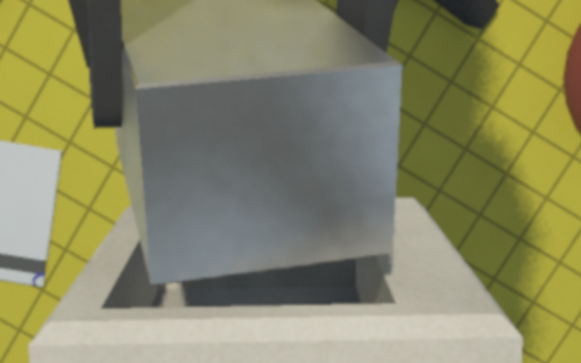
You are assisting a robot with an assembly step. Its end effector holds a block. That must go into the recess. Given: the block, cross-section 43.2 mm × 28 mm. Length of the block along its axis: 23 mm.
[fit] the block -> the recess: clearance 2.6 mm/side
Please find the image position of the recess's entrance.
[252, 249]
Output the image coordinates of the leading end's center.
[236, 193]
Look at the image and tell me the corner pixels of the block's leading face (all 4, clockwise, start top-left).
[116, 146], [294, 128], [392, 255], [151, 287]
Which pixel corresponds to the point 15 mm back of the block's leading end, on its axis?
[232, 86]
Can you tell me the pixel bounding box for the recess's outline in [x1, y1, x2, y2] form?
[100, 208, 396, 309]
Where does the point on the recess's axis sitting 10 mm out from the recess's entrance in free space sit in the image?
[250, 178]
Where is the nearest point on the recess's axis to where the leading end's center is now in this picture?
[251, 189]
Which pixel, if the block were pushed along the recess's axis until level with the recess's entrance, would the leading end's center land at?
[237, 254]
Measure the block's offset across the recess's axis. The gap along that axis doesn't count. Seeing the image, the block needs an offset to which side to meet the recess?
The right
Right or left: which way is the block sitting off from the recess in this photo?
left
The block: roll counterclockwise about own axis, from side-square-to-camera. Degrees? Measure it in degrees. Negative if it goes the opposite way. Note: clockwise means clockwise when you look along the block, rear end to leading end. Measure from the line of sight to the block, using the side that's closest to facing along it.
11
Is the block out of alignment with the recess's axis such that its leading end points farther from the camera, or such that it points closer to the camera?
Farther
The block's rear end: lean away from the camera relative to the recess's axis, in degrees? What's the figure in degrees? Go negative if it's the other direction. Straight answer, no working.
-13
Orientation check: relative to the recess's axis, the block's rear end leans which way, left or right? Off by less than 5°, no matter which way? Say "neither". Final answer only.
neither
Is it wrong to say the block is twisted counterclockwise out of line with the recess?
No
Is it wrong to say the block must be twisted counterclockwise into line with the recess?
Yes
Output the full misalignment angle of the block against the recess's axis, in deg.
13
